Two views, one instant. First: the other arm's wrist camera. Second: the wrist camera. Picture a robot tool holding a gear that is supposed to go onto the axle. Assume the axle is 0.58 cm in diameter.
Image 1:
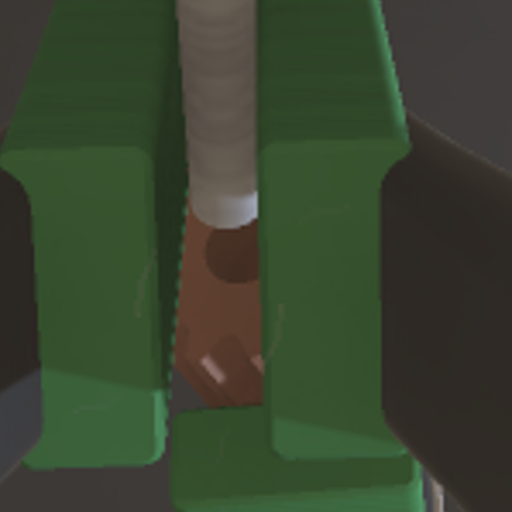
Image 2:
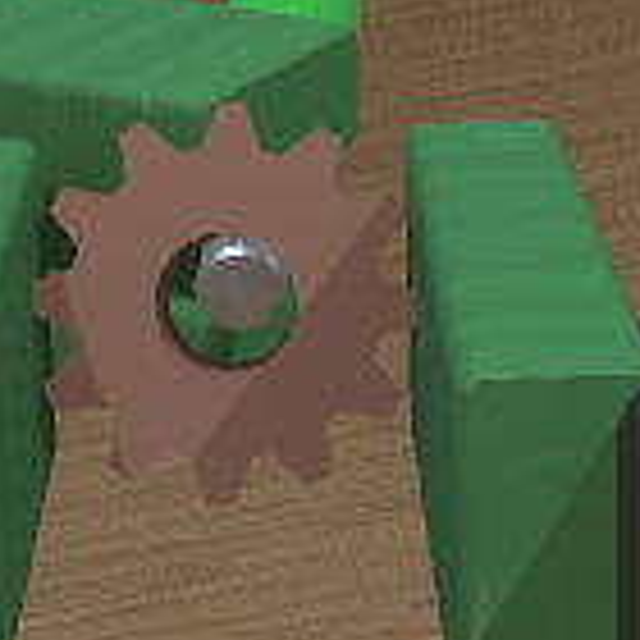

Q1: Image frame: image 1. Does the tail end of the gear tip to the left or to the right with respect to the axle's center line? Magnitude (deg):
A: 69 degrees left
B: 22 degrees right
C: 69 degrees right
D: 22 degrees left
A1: B

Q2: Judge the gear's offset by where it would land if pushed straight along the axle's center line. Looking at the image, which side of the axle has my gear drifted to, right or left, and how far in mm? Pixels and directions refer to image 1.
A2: Right, 2 mm

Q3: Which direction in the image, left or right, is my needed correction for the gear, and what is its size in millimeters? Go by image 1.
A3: Left, 2 mm

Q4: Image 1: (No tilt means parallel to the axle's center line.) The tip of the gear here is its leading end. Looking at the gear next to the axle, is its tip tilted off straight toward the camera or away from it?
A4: Its tip is tilted off toward the camera.

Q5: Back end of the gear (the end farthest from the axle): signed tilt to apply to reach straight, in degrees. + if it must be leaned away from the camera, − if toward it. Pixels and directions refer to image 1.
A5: -3°
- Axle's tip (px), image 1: (227, 204)
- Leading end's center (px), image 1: (248, 242)
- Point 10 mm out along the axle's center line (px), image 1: (231, 281)
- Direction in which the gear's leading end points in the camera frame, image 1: [-0.37, -0.64, -0.67]
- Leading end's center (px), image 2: (233, 298)
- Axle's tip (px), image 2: (240, 291)
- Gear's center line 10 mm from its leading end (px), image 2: (228, 301)
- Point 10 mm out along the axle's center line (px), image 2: (227, 355)
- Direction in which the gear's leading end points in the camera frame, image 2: [-0.02, 0.07, 1.00]
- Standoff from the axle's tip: 5 mm
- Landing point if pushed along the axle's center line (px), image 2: (239, 268)
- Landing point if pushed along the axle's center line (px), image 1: (246, 203)

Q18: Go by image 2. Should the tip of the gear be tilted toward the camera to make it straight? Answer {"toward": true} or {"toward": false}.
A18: {"toward": true}
